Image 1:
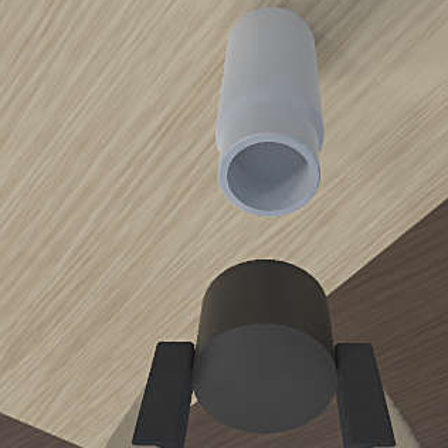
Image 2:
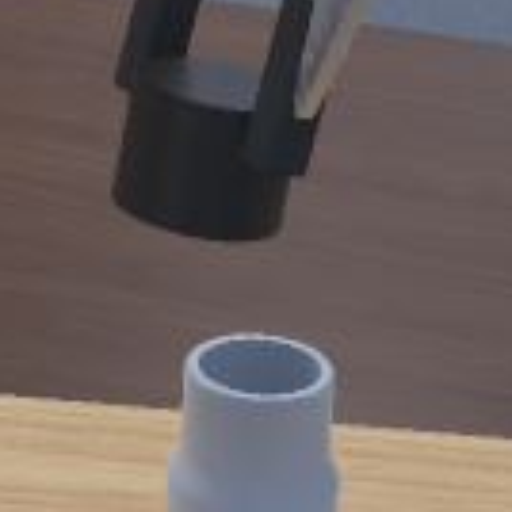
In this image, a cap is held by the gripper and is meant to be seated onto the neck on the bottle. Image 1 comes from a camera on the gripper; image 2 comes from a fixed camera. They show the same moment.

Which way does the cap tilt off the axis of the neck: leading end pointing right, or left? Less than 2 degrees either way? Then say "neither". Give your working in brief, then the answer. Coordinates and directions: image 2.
Leading end at (196, 210)
20 mm back along its center line: (215, 106)
If it were straight, that would be at (202, 107)
The difference has a component of 13.4 px right
At about 5.48 px/mm, that's 13.4 / 5.48 = 2.4 mm
Its rear end leans asin(2.4 / 20) = 7° that way, so its leading end points left
Answer: Left

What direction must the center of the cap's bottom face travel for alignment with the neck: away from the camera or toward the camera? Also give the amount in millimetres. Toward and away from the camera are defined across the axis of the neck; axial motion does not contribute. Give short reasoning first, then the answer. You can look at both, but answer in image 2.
Image 2: leading end at (196, 210), neck at (260, 366)
Image 1: leading end at (265, 311), neck at (269, 177)
Let g be the gap along the axis, d the offset away from image 2's camera, and s the offset to the right in image 2
s ≈ -13.7 mm
In image 2 it looks 26.5 mm out along the axis: 0.9 g + 0.43 d + 0.01 s = 26.5
In image 1 it looks -0.5 mm across the axis (right is positive): -0.79 d + 0.61 s = -0.5
Solving: g = 34.3 mm, d = -9.9 mm
Answer: Away, 9.9 mm

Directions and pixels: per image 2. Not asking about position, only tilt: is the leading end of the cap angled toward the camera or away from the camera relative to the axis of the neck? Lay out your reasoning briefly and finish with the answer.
If it were straight, the cap would be seen about 67° from end-on
It's seen about 72° from end-on
Its rear end leans 72 - 67 = 5° away from the camera, so its leading end points toward the camera
Answer: Toward
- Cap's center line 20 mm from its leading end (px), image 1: (264, 367)
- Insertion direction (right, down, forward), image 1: [0.01, -0.60, 0.80]
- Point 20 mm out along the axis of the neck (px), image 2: (266, 267)
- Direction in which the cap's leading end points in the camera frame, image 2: [-0.18, 0.98, 0.10]
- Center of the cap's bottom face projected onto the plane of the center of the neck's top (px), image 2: (185, 384)
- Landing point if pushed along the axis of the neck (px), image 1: (266, 225)
